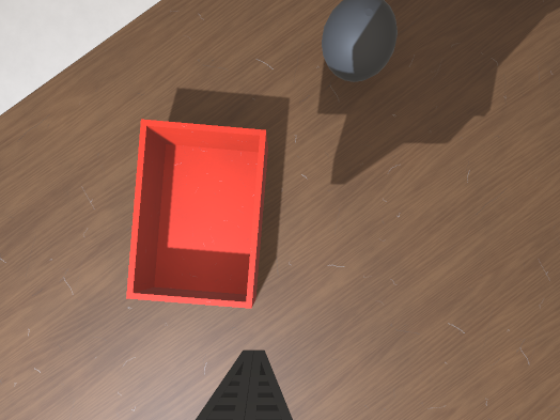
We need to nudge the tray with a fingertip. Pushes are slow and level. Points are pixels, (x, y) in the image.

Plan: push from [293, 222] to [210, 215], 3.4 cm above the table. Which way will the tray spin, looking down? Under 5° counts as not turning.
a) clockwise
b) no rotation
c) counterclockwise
b
